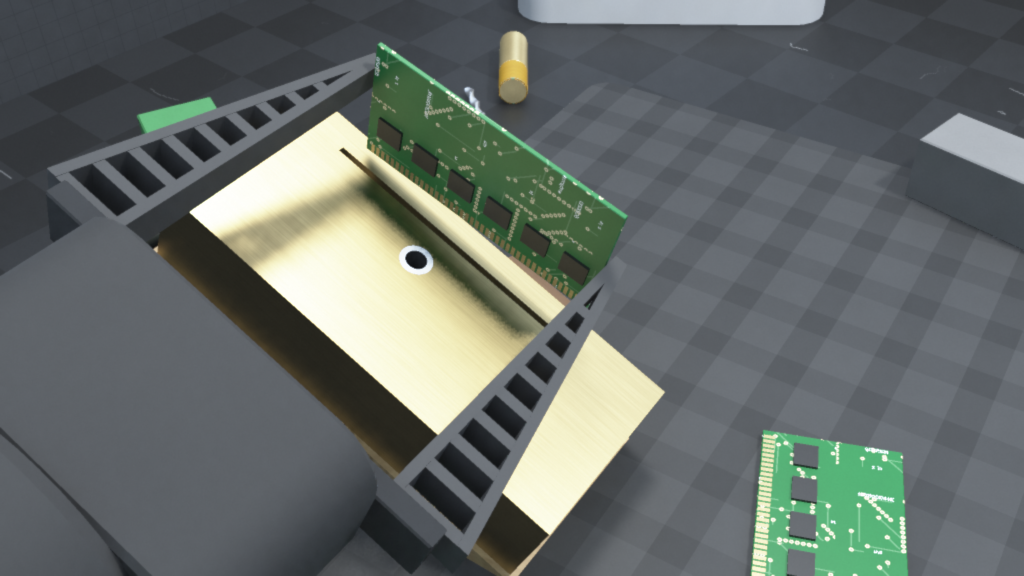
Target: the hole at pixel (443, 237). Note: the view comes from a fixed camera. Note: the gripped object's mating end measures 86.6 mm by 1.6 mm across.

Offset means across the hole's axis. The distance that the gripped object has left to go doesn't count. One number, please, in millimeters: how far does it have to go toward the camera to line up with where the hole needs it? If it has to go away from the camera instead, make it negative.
+3 mm
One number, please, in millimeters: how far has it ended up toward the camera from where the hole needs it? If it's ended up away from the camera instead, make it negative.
-3 mm
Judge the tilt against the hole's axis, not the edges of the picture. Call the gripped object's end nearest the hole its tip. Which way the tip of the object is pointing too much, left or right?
It points too much to the right.
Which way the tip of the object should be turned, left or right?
It should be turned to the left.
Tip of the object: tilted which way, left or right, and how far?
8.1° to the right
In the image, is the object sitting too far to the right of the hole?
Yes
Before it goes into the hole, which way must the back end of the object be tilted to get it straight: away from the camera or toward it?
The back end must be tilted 3.0° away from the camera.
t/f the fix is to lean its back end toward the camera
false
